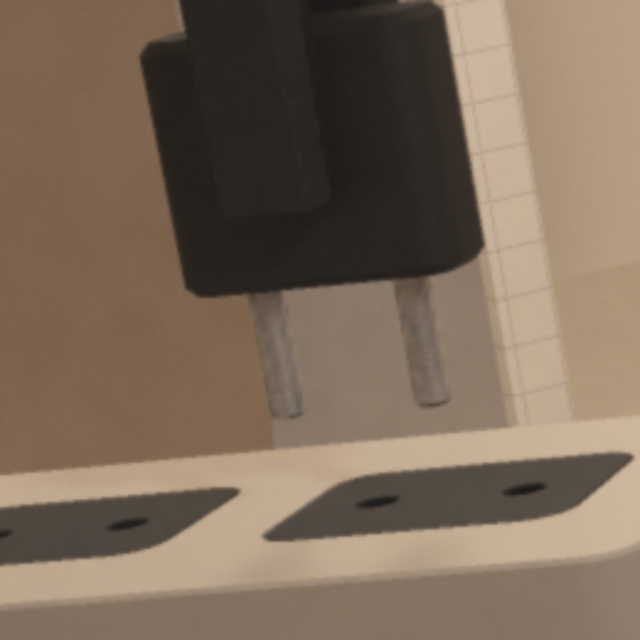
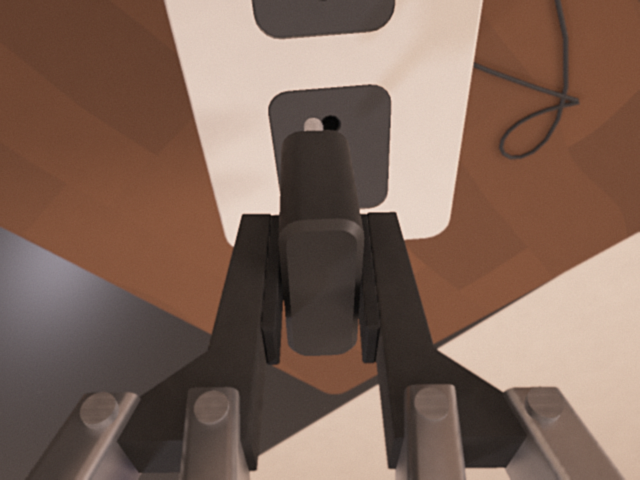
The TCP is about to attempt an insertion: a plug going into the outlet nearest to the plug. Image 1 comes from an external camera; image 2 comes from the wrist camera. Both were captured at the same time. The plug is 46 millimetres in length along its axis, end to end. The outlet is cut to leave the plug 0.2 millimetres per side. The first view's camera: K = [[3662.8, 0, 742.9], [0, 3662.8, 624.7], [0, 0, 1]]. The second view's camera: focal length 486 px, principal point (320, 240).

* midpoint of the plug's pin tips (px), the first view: (361, 410)
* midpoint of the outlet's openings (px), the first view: (450, 495)
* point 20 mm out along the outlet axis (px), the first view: (421, 332)
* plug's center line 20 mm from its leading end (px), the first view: (330, 244)
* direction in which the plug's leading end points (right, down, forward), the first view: [0.15, 0.95, 0.26]
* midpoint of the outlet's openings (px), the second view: (332, 155)
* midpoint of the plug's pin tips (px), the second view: (313, 159)
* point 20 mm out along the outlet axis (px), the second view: (337, 199)
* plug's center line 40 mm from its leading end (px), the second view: (320, 276)
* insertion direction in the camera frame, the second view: [-0.05, -0.67, 0.74]
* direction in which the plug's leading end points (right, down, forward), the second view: [-0.04, -0.67, 0.74]
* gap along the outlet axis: 12 mm
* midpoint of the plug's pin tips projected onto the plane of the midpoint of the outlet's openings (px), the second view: (312, 134)
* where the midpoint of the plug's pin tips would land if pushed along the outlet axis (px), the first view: (380, 511)
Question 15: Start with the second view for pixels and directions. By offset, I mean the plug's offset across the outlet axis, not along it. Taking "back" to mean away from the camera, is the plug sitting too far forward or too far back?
too far forward
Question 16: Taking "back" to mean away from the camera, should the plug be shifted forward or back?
back
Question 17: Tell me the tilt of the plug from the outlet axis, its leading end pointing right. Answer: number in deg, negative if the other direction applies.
0
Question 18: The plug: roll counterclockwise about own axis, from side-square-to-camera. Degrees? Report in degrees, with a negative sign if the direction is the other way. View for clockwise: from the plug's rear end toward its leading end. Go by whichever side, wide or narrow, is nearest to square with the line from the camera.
-2
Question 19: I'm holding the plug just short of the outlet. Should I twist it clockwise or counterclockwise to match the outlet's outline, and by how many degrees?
Counterclockwise, 3 degrees.
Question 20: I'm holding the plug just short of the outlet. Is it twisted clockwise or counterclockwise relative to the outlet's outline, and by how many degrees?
Clockwise, 3 degrees.
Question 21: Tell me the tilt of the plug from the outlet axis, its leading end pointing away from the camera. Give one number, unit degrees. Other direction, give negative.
0
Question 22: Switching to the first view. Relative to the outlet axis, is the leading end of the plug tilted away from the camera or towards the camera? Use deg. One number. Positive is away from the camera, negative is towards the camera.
0
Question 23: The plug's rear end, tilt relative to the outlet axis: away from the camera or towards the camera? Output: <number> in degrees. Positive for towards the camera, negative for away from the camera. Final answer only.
0
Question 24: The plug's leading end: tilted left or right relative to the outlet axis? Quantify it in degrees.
0°
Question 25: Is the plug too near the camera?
Yes
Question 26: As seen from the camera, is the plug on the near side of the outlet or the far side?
near
